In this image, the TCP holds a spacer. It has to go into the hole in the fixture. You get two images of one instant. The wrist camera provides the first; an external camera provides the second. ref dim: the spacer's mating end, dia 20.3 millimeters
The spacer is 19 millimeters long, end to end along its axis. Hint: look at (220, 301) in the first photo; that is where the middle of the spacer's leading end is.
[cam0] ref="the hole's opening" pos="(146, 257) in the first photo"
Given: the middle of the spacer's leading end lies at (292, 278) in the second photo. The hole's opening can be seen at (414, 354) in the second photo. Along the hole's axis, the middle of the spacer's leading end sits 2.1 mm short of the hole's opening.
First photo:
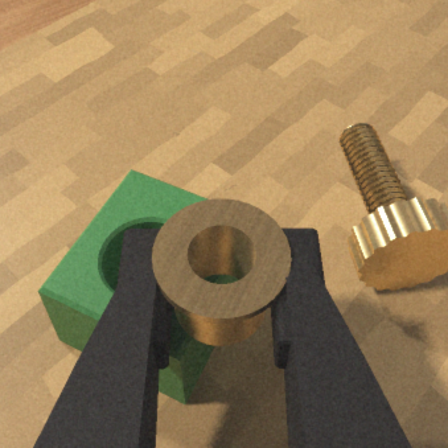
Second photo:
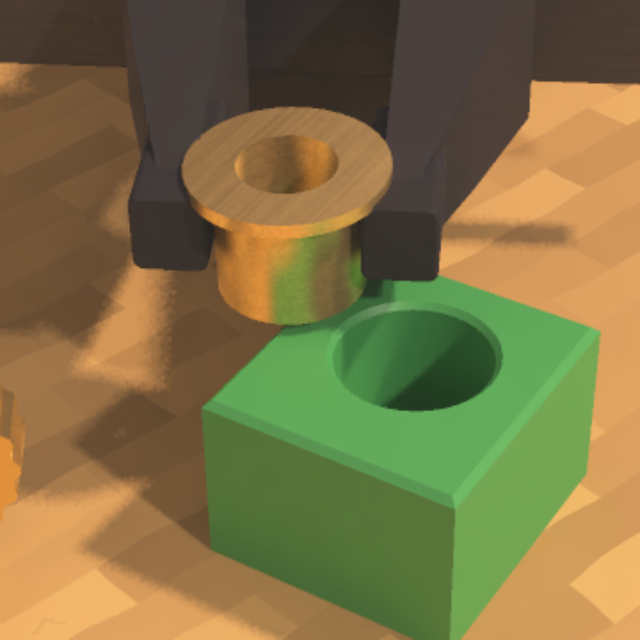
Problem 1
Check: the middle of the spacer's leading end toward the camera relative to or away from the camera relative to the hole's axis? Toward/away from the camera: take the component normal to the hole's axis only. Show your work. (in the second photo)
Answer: The second photo: lower end at (292, 278), hole at (414, 354)
The first photo: lower end at (220, 301), hole at (146, 257)
Let g be the gap along the axis, d the offset away from the second photo's camera, and s the offset to the right in the second photo
s ≈ -16.2 mm
In the second photo it looks 10.0 mm out along the axis: 0.78 g + 0.63 d + 0.03 s = 10.0
In the first photo it looks -12.4 mm out along the axis: 0.54 g - 0.83 d + 0.12 s = -12.4
Solving: g = 2.1 mm, d = 14.0 mm
Answer: away
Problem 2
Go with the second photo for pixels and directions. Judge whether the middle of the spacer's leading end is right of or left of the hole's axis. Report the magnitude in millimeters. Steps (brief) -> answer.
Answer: Lower end at (292, 278), hole at (414, 354)
Gap along the axis ≈ 2.1 mm
Pushed straight in, it lands at (292, 290)
Its miss has a component of 121.1 px left
Scale that way ≈ 7.48 px/mm
Offset = 121.1 / 7.48 = 16.2 mm
Answer: left, 16.2 mm
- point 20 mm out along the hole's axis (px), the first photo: (138, 206)
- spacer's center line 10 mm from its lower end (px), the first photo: (221, 276)
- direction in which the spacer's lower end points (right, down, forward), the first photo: [-0.01, 0.72, 0.70]
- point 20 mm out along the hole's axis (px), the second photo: (416, 228)
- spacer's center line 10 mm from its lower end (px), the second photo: (289, 218)
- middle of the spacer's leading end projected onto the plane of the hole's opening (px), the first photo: (220, 305)
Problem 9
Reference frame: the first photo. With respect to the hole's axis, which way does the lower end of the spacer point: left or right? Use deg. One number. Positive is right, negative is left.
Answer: -1
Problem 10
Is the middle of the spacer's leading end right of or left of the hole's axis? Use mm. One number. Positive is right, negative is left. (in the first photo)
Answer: +15.6
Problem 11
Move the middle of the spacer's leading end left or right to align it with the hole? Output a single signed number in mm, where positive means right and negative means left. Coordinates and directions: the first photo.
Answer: -15.6
